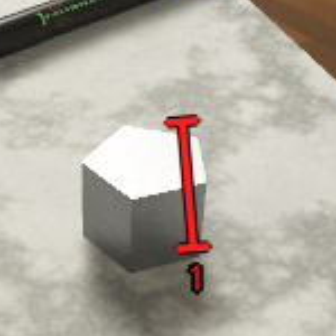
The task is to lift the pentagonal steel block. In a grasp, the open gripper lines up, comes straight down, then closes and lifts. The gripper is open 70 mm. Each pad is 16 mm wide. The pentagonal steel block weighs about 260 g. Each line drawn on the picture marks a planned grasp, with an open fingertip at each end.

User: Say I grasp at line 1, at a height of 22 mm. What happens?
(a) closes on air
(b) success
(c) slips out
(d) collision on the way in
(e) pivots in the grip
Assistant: b
